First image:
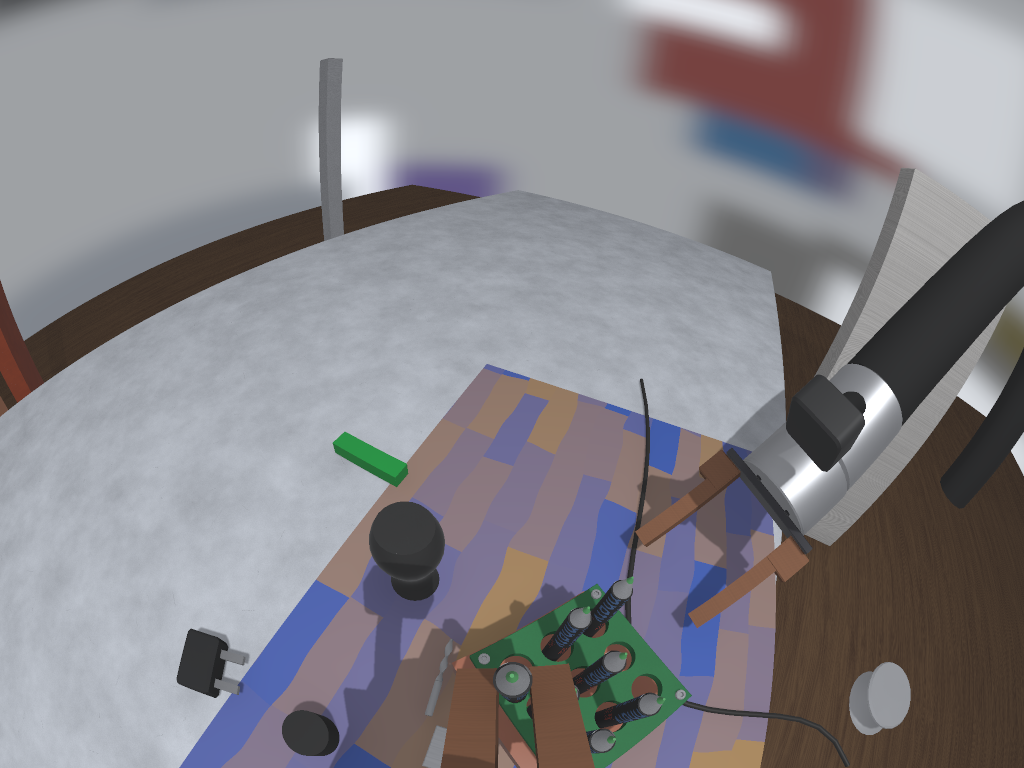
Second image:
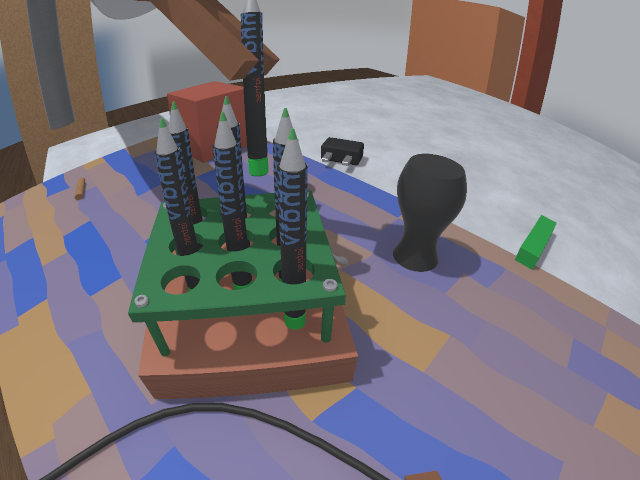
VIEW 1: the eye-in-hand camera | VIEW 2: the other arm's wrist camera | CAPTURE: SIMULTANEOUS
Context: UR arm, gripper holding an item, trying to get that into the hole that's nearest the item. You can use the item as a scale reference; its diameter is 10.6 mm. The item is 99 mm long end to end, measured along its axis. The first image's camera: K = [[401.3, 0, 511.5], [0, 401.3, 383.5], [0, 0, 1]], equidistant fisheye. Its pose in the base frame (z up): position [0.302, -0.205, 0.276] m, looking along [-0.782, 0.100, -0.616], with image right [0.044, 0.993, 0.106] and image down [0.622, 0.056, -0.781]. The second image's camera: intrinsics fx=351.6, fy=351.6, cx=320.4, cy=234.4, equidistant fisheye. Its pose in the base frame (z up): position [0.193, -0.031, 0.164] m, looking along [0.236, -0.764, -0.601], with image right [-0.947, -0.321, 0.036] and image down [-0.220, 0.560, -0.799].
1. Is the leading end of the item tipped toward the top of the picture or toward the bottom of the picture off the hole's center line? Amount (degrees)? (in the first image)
up, 5.1°
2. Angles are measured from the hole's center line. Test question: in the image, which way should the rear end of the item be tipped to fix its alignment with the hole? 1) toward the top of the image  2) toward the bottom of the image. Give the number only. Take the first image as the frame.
1
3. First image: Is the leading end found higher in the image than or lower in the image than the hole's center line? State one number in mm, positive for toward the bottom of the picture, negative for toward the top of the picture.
15.4
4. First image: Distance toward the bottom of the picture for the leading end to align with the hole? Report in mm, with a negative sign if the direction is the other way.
-15.4
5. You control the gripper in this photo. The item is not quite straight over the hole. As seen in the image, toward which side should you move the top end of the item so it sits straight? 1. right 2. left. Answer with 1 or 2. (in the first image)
1
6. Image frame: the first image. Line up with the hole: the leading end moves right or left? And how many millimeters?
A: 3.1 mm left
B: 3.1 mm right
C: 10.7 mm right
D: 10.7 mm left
B
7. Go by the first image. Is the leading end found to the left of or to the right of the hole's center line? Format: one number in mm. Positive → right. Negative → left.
-3.1
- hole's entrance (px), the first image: (517, 669)
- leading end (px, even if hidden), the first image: (515, 692)
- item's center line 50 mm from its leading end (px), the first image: (514, 687)
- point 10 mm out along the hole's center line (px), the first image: (520, 665)
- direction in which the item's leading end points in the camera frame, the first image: [0.02, 0.73, 0.69]
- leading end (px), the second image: (258, 174)
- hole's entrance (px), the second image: (282, 207)
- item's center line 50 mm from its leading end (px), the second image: (253, 81)
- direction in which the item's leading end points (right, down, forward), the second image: [0.00, 0.88, 0.48]
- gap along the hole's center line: 16.1 mm
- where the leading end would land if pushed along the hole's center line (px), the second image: (260, 199)
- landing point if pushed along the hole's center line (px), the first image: (511, 696)
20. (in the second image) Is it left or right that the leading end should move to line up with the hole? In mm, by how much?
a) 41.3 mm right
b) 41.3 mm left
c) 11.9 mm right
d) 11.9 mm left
c
